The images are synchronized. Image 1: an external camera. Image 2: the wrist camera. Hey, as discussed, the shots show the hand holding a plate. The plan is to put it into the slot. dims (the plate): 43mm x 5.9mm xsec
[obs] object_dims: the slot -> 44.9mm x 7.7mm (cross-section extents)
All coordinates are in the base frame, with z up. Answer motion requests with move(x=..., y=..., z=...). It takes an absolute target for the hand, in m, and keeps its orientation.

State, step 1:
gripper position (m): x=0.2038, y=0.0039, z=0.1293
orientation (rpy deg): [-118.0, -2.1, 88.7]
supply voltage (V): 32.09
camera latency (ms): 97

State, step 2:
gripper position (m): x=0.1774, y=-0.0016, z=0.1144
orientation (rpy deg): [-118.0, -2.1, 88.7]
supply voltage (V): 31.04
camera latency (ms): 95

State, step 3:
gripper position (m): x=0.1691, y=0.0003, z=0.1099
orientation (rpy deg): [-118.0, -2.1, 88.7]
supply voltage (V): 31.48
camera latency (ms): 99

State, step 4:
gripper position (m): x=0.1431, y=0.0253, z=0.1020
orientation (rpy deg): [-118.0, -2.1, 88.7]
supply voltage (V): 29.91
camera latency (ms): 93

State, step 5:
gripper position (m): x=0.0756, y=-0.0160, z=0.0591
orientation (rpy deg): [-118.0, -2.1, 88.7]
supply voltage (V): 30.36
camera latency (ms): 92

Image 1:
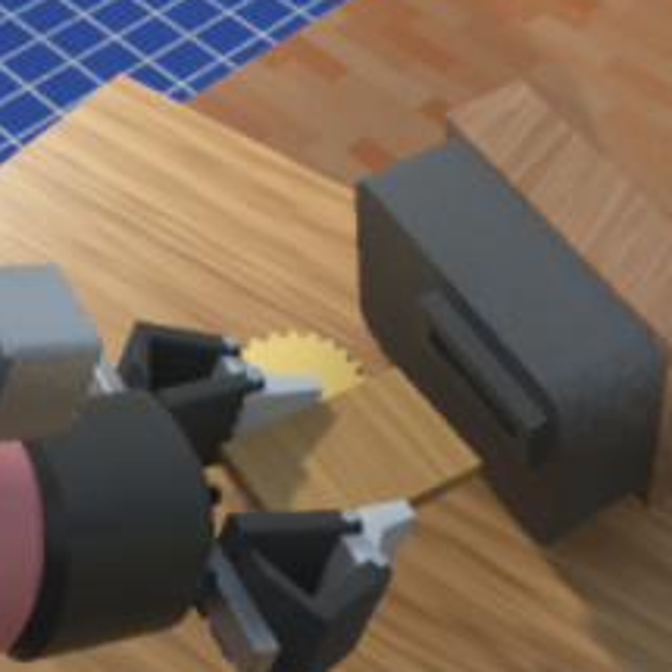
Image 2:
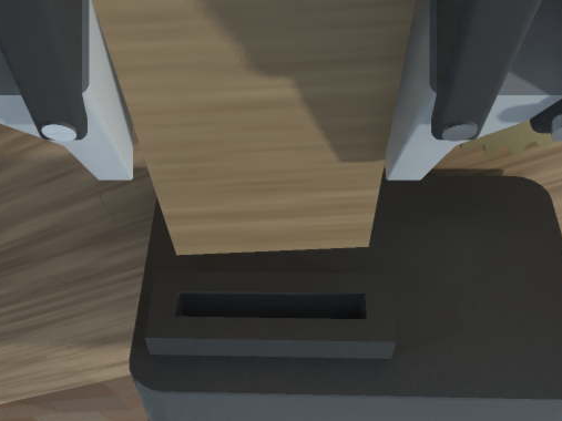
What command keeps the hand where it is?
move(x=0.0756, y=-0.0160, z=0.0591)

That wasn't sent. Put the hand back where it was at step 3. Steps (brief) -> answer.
Now at x=0.0756, y=-0.0160, z=0.0591
Move by x=0.0935, y=0.0163, z=0.0508
x: 0.0756 + 0.0935 = 0.1691
y: -0.0160 + 0.0163 = 0.0003
z: 0.0591 + 0.0508 = 0.1099
=> move(x=0.1691, y=0.0003, z=0.1099)
